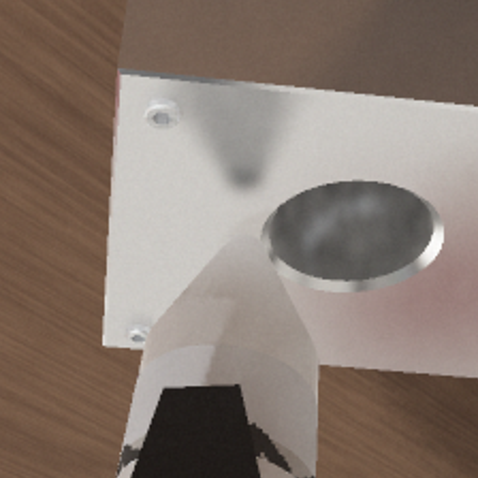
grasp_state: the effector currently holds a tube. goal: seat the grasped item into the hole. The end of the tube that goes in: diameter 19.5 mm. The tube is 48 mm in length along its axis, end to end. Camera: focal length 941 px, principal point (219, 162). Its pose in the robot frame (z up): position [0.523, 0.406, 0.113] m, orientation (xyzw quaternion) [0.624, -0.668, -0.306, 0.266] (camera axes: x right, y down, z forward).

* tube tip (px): (244, 247)
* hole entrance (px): (351, 240)
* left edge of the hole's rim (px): (269, 243)
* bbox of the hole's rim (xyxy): [268, 186, 434, 287]
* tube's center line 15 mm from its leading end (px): (233, 341)
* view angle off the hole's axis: 53 deg
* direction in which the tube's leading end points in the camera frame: [0.11, -0.64, 0.76]
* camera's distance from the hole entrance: 12.7 cm
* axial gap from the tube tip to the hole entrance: 6 mm
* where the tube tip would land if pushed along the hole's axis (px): (245, 213)
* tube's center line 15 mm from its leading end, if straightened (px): (243, 352)

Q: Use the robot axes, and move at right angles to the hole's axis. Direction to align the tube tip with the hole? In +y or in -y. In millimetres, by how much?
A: -y, 14 mm

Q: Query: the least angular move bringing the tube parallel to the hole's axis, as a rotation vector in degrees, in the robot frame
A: [4, -8, 0]

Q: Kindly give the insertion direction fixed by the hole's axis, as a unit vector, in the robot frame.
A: [0.00, 0.00, -1.00]

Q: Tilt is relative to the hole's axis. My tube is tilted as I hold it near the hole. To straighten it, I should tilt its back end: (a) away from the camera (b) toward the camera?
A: a

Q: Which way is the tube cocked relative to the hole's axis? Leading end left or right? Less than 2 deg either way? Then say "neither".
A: right

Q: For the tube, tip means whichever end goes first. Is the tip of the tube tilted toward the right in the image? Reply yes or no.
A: yes

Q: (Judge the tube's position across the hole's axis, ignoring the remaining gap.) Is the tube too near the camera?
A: Yes
